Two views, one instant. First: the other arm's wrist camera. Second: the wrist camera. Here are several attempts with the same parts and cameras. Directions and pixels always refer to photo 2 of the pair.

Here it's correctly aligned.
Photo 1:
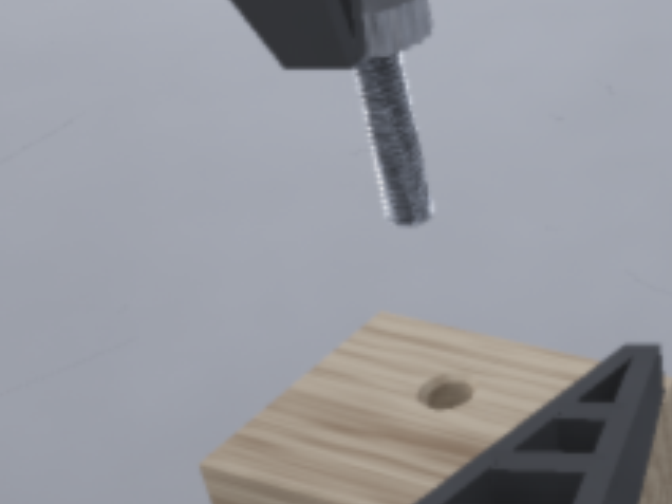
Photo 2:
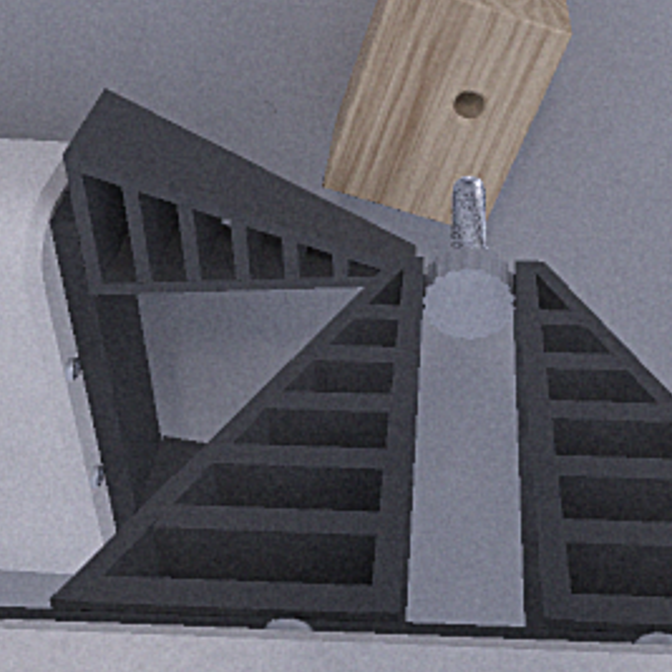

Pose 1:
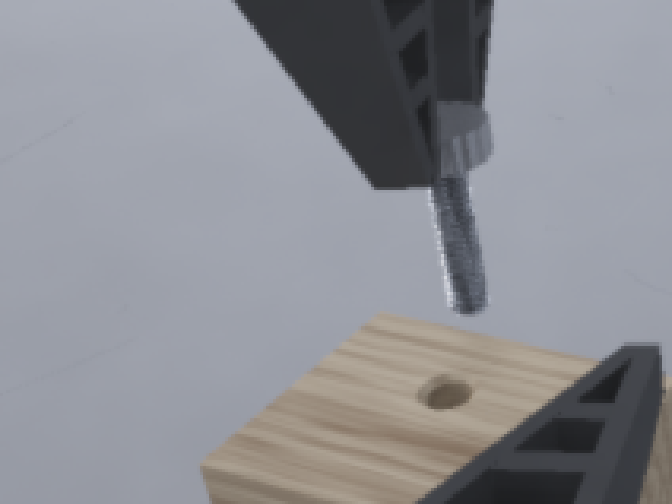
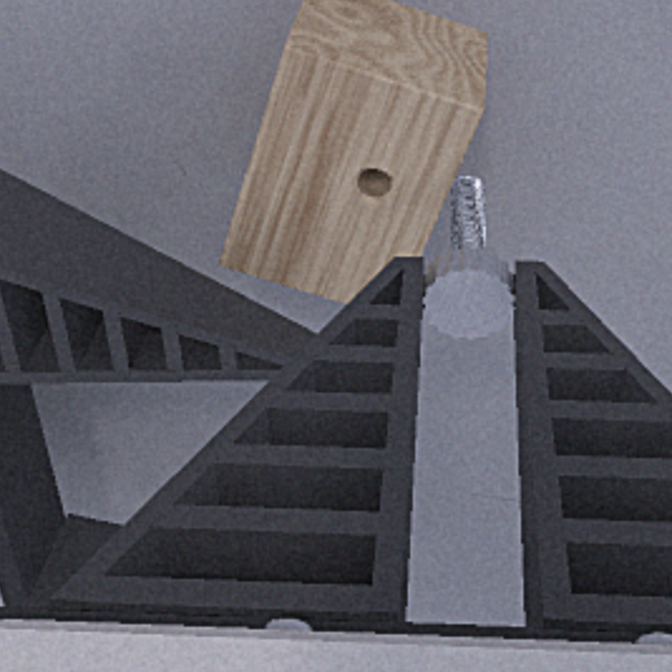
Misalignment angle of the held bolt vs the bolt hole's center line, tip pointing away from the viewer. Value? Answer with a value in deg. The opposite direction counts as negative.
0
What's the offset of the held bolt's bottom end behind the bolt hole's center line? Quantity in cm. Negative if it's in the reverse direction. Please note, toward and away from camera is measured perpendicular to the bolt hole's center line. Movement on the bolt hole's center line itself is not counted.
-0.4
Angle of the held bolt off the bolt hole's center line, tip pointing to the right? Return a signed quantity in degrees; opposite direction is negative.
-2
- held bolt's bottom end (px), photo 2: (468, 188)

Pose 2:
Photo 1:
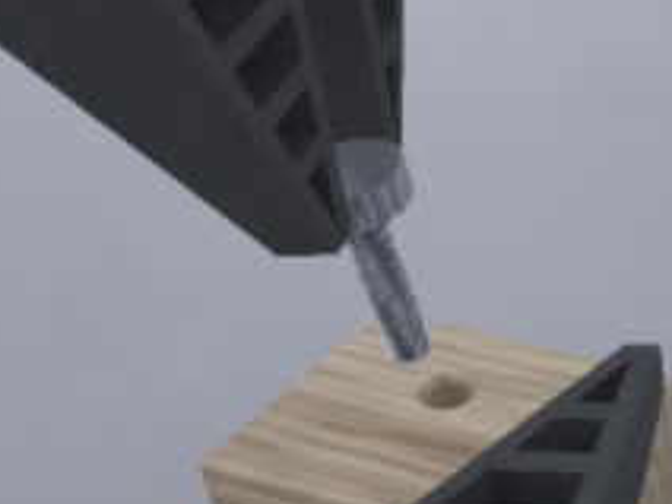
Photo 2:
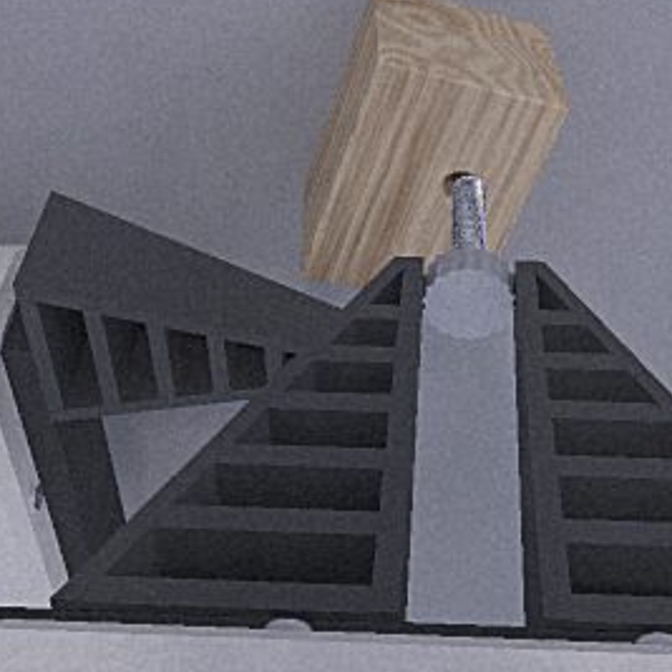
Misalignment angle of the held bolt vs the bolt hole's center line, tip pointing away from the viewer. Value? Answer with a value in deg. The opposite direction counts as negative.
4
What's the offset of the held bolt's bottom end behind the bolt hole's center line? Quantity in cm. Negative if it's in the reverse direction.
-0.4
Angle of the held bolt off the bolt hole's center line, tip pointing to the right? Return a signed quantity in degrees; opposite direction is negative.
5
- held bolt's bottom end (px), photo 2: (468, 188)

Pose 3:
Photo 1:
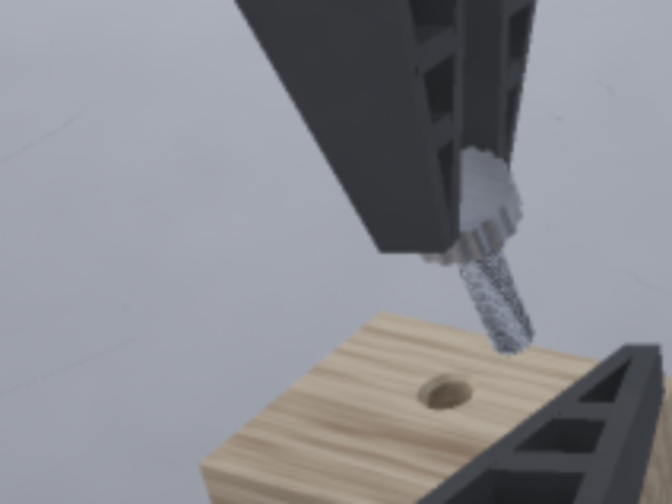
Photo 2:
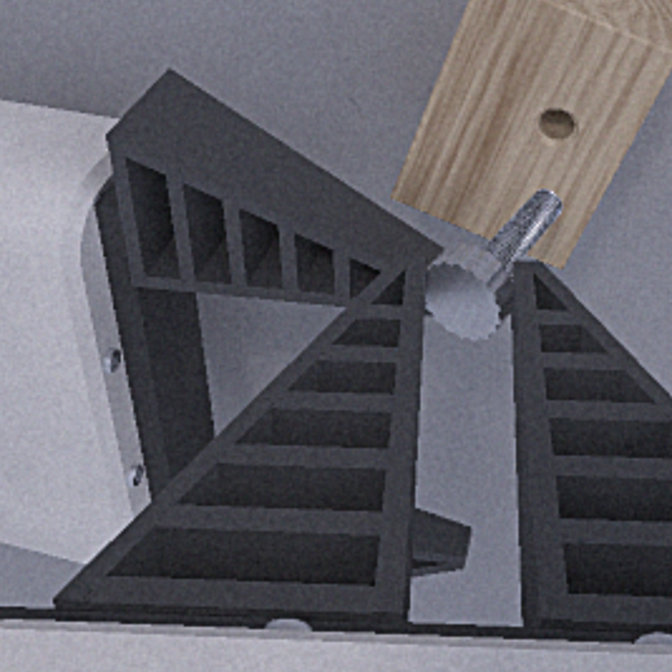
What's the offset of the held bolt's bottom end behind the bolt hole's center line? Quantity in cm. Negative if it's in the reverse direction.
1.0
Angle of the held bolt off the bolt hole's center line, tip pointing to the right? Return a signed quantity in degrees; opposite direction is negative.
19
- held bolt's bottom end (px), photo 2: (548, 202)

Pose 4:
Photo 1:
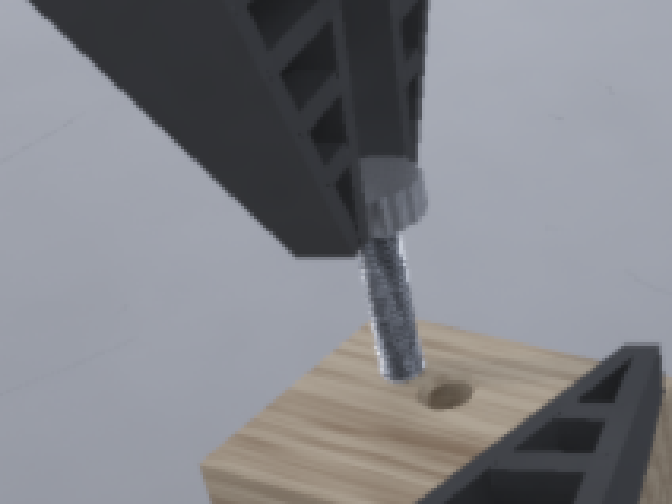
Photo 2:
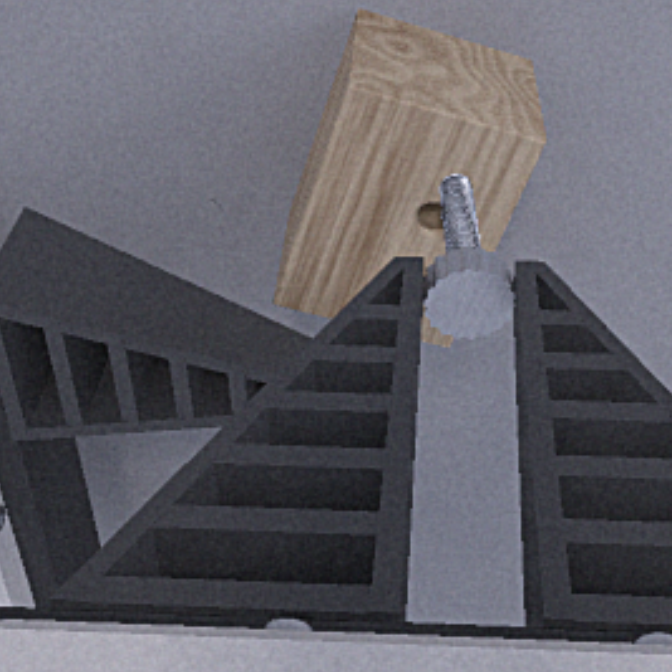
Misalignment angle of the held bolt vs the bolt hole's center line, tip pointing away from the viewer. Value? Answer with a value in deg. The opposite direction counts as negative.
-1
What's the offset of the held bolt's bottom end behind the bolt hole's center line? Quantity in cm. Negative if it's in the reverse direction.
-0.8
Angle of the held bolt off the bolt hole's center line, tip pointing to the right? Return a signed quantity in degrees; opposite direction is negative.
-2
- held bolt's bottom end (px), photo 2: (455, 186)

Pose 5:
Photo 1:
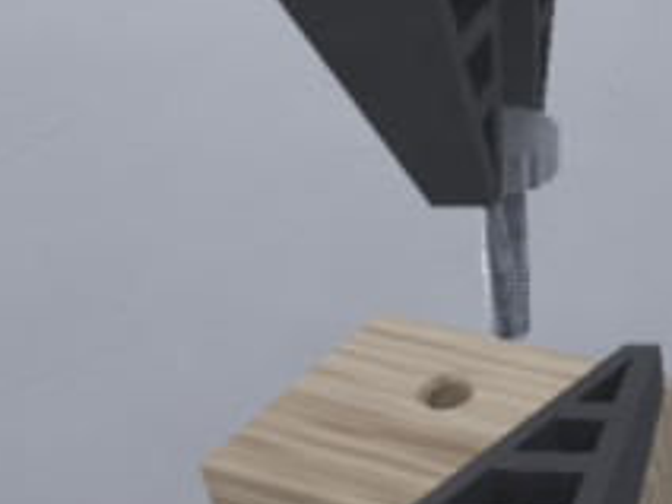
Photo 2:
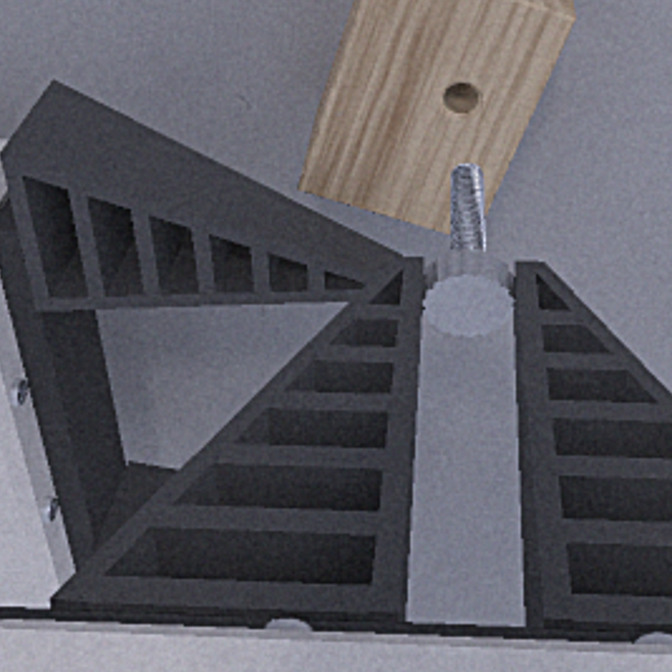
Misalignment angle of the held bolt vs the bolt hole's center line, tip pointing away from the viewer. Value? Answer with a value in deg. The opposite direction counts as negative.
-7
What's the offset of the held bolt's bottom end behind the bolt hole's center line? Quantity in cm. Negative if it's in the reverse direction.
1.0
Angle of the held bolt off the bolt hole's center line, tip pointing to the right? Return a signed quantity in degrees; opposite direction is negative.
-1
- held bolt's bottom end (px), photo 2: (467, 174)
